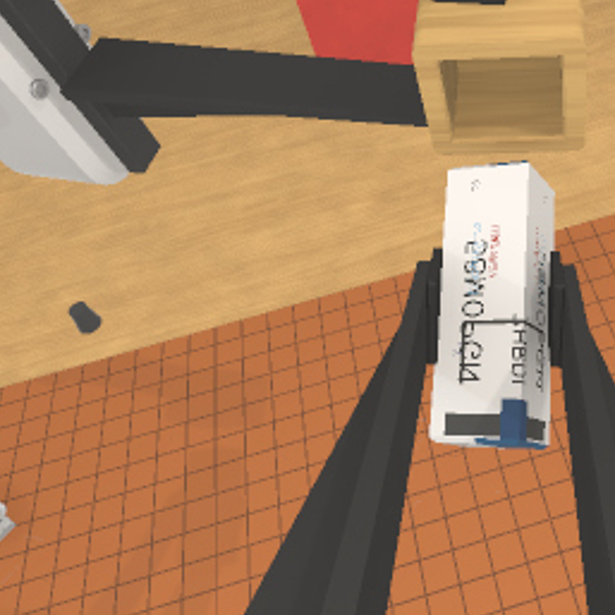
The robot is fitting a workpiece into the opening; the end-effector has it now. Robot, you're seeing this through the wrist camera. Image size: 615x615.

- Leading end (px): (502, 177)
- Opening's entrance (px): (503, 102)
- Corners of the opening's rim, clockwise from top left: (437, 62), (561, 57), (563, 137), (453, 141)
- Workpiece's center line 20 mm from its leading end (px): (498, 281)
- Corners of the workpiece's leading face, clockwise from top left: (453, 167), (526, 160), (549, 187), (482, 192)
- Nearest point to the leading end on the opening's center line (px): (502, 150)
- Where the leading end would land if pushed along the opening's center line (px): (504, 130)

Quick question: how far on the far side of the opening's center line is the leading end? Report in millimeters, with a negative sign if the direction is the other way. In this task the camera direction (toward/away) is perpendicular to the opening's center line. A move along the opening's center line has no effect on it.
8

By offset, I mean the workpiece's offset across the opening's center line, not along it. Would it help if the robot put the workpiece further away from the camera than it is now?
No

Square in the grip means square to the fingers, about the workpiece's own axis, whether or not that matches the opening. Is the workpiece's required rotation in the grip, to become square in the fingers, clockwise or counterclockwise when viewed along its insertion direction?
Clockwise

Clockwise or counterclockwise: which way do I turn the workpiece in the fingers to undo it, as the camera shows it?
clockwise

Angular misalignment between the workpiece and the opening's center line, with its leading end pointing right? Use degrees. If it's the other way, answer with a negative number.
0.9

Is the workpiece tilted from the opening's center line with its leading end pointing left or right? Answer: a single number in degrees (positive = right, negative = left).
0.9

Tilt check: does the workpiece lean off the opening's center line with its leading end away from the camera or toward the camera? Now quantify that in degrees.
16.1° toward

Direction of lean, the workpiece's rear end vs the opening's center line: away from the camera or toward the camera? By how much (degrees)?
16.1° away

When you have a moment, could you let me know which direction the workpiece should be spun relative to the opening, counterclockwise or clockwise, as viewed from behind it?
Clockwise

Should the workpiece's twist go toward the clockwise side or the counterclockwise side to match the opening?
clockwise

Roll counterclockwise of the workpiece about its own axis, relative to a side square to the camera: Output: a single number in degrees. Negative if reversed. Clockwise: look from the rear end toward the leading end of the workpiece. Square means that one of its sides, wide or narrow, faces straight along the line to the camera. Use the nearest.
21.3
